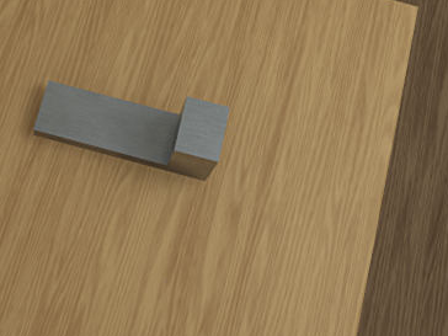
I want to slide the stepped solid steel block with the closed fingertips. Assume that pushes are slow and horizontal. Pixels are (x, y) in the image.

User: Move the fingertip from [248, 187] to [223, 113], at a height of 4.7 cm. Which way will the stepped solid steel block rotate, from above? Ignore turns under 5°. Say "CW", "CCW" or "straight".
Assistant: CCW
